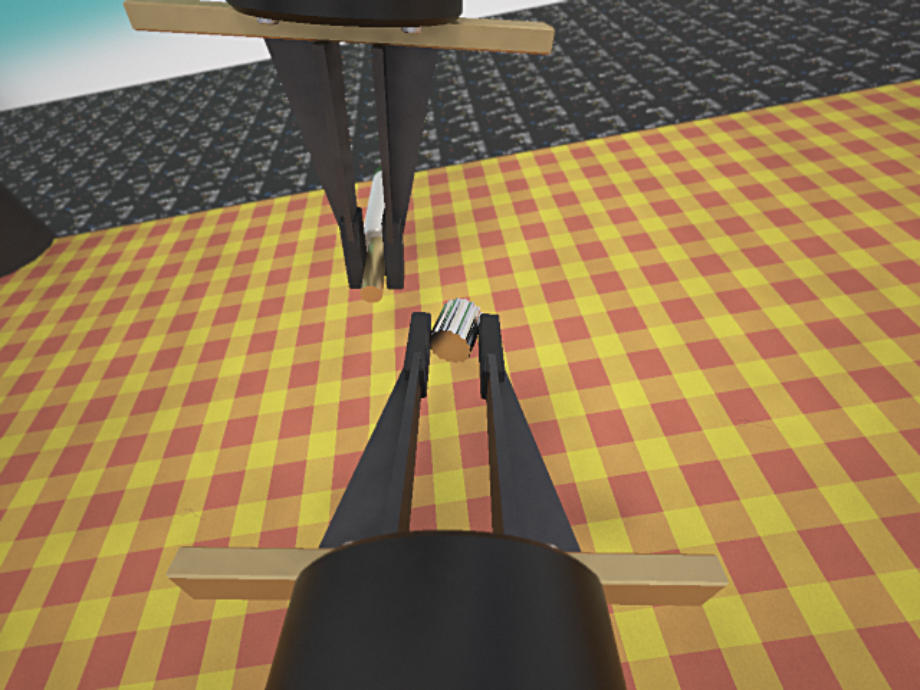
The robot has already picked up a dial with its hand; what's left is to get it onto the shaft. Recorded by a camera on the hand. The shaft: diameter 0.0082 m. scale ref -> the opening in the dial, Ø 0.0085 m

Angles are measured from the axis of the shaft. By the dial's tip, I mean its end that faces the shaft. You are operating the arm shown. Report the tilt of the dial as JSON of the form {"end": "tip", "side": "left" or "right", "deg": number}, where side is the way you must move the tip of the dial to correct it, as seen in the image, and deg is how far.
{"end": "tip", "side": "left", "deg": 20.3}
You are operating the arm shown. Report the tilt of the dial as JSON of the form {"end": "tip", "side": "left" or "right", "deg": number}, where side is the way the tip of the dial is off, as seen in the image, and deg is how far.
{"end": "tip", "side": "right", "deg": 20.3}
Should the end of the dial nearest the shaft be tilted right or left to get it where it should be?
left
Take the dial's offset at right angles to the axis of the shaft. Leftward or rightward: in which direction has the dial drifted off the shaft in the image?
Rightward
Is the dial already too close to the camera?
No
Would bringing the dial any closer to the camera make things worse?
No
